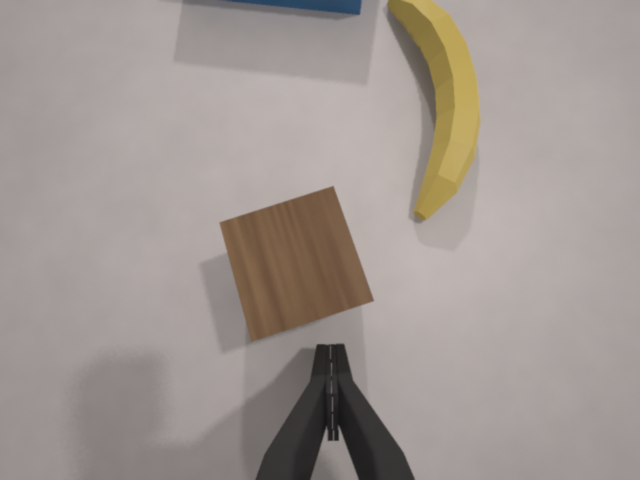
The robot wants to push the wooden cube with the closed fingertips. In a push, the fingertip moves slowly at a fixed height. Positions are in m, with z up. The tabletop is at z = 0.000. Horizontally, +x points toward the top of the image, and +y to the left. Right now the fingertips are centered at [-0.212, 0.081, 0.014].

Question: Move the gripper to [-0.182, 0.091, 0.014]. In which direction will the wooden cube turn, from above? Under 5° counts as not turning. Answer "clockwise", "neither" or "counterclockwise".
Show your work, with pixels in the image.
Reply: The push goes from [331, 363] to [313, 304].
In the image, it goes mostly up.
The center of mass is at [300, 267].
The push's line passes through the center of mass.
Pushing up, through the center of mass, slides it with almost no turn.
Answer: neither
